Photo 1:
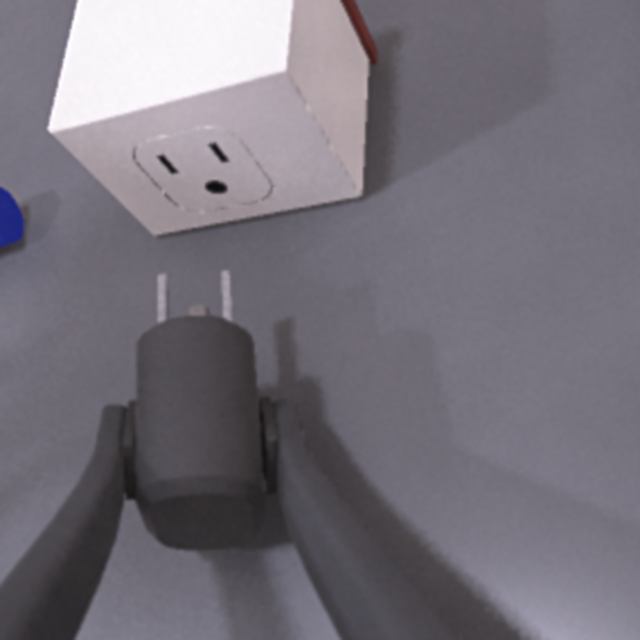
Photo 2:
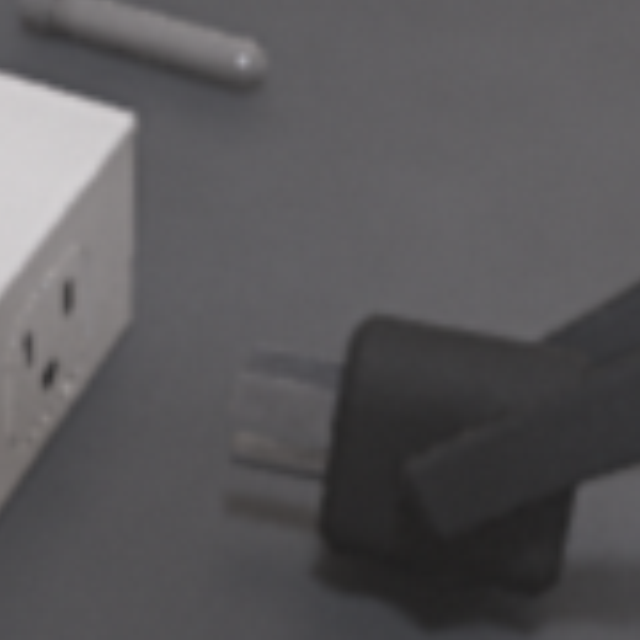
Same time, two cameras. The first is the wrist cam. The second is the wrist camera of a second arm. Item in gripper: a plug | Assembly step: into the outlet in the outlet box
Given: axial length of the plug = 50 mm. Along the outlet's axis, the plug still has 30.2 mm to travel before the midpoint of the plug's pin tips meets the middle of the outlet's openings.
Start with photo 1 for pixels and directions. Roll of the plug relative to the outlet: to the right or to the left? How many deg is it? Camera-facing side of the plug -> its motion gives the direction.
right, 24°

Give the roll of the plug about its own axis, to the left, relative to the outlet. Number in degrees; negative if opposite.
-24

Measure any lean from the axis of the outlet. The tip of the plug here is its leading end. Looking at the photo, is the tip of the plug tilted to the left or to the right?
To the left.

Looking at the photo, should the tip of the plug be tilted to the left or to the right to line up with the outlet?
To the right.

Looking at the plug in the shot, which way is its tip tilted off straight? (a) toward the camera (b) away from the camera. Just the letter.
b

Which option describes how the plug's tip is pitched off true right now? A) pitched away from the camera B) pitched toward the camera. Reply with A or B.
A

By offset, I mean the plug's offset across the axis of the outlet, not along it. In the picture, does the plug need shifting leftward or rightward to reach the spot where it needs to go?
It needs shifting leftward.

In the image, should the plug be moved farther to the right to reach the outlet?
No
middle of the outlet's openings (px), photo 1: (204, 172)
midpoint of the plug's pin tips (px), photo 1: (196, 293)
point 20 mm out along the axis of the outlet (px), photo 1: (193, 250)
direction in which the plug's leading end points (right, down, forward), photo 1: [-0.05, -0.87, 0.49]
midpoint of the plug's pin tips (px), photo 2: (236, 410)
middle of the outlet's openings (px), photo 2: (49, 347)
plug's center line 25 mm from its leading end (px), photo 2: (405, 443)
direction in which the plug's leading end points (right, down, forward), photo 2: [-0.96, -0.18, 0.19]
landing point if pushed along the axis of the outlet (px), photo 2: (53, 346)
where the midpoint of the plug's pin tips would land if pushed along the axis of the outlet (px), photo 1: (212, 173)

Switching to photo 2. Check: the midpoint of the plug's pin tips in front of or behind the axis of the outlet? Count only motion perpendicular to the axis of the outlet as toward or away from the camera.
behind

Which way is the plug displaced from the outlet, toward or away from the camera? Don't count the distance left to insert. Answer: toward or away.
away
